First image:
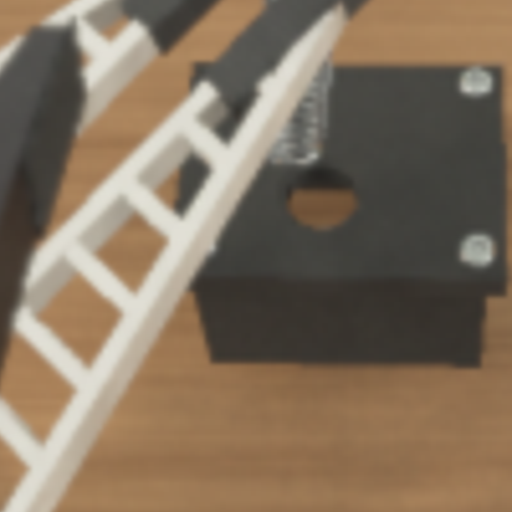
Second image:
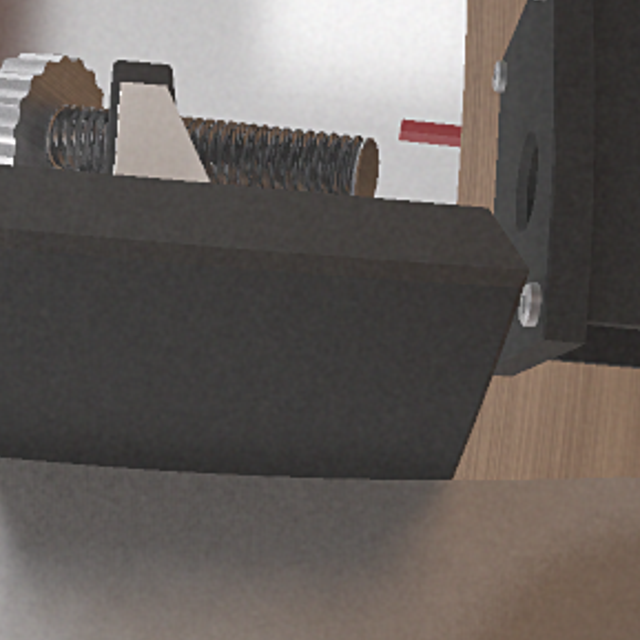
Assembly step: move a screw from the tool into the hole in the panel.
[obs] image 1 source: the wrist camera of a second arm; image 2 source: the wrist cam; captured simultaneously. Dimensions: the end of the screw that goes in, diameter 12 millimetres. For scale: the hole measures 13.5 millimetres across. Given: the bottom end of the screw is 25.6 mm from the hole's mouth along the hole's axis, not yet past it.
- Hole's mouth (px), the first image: (321, 192)
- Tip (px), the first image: (288, 144)
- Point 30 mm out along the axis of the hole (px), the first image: (312, 95)
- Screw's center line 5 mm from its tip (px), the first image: (290, 121)
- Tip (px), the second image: (368, 175)
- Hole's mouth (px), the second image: (526, 182)
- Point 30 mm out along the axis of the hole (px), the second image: (341, 161)
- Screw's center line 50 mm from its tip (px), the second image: (89, 140)
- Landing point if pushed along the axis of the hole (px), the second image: (534, 194)
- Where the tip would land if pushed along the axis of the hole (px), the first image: (297, 224)
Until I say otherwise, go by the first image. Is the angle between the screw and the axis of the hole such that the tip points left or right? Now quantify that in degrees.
Left, 8 degrees
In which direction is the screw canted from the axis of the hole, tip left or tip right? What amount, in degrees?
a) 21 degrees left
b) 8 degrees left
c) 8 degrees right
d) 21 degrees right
b
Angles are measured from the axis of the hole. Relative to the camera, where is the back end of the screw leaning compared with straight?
Away from the camera
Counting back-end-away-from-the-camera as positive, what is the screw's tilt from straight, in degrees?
15 degrees
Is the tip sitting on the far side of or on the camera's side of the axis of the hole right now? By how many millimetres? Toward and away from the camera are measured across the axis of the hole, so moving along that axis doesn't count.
Camera's side, 7 mm
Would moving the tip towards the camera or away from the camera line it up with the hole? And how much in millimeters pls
Away, 7 mm
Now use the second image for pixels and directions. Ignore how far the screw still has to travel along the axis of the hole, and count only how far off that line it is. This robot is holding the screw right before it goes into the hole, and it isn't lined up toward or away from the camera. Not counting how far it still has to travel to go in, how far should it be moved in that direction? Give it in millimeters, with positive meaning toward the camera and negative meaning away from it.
-8 mm
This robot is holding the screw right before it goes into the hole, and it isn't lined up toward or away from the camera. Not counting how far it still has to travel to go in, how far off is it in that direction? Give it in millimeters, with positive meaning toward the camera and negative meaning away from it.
+8 mm
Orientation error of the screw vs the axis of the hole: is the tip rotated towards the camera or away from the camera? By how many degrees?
Towards, 17 degrees
